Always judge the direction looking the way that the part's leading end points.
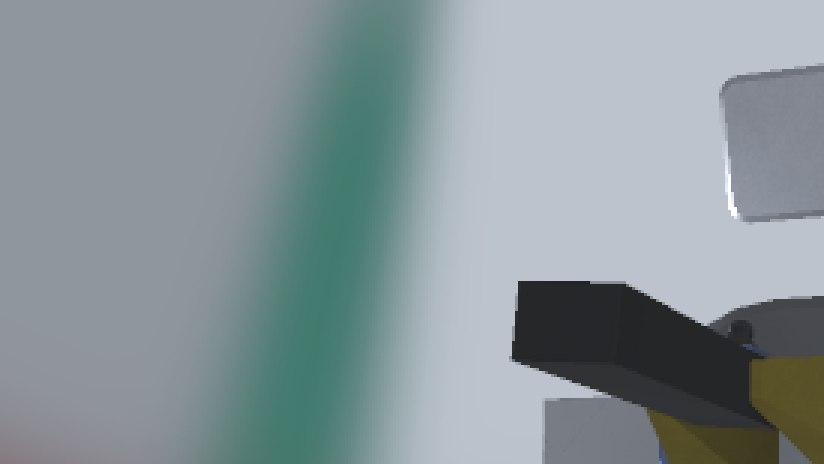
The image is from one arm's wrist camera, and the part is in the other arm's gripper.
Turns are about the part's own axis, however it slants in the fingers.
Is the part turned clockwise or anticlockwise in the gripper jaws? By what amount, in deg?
anticlockwise, 4.7°
